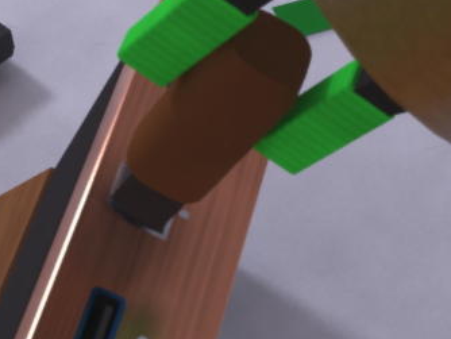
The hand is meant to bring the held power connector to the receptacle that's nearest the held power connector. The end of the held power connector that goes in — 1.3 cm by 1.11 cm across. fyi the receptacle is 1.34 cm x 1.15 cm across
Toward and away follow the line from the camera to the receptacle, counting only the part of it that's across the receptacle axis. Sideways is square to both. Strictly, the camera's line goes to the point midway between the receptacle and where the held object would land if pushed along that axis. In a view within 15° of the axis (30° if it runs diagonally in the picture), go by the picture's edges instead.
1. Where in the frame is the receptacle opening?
(144, 196)

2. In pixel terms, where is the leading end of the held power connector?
(142, 192)

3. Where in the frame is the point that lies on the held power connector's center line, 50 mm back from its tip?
(264, 57)

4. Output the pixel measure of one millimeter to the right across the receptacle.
5.1

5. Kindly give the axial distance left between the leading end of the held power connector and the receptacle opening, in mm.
4.3 mm

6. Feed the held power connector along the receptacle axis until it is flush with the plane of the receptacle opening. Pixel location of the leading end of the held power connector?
(134, 203)

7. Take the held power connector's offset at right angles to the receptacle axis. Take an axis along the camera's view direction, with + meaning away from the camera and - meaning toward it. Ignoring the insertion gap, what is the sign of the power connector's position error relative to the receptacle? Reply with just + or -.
-

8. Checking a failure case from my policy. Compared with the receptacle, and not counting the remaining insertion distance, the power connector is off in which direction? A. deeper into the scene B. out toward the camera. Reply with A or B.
B

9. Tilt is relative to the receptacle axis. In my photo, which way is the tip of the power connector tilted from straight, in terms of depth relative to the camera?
Away from the camera

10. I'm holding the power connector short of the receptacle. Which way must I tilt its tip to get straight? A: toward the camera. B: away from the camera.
A

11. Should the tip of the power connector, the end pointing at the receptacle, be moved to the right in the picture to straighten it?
Yes

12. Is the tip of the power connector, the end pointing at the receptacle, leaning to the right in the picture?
No
